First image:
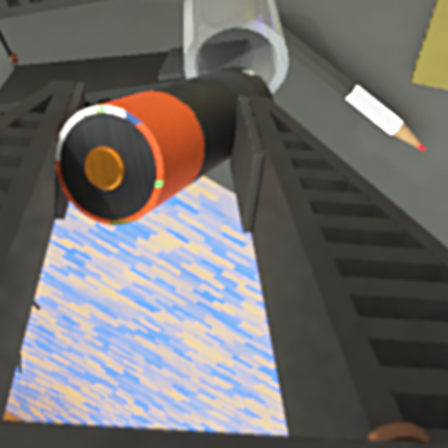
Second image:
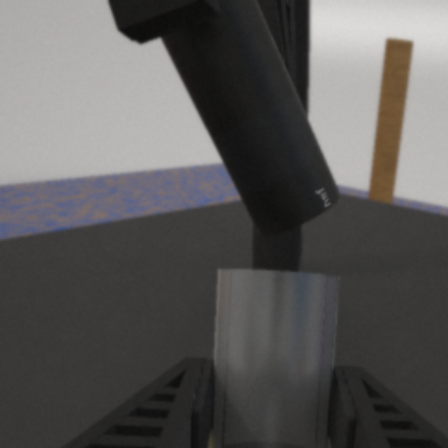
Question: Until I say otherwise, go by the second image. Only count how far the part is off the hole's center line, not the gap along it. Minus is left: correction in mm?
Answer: -4 mm
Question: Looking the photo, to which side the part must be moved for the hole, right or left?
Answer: Left
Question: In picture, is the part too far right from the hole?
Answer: Yes
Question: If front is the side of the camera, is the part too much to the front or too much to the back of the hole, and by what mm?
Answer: Too much to the front, 2 mm.
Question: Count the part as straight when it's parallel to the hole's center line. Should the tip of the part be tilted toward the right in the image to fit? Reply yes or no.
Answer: no
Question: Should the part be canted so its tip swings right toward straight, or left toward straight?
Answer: Left
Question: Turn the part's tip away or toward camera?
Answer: toward
